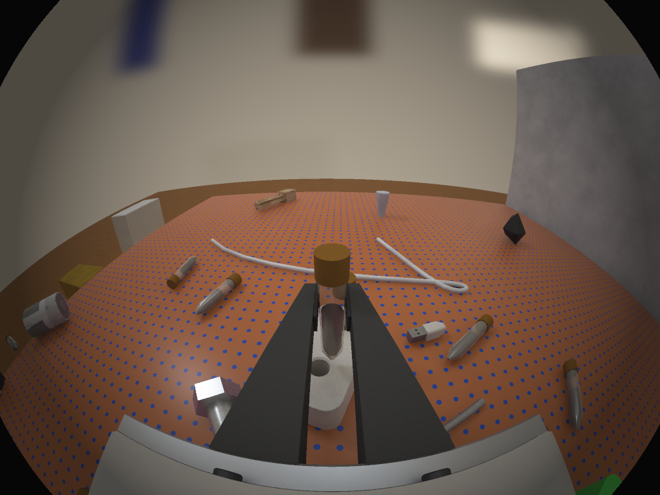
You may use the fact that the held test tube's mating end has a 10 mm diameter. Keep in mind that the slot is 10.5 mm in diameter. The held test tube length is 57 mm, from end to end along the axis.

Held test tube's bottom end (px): (332, 358)
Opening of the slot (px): (319, 366)
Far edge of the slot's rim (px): (319, 358)
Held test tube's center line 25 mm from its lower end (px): (332, 322)
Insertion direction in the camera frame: [0.00, 0.89, 0.46]
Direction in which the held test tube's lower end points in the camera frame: [0.00, 0.88, 0.47]
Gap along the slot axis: 4.7 mm

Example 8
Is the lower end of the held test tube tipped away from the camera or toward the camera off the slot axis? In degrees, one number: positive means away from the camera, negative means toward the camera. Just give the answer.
1

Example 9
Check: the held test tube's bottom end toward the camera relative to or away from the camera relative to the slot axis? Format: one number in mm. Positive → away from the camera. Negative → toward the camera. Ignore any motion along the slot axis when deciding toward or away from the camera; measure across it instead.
1.6
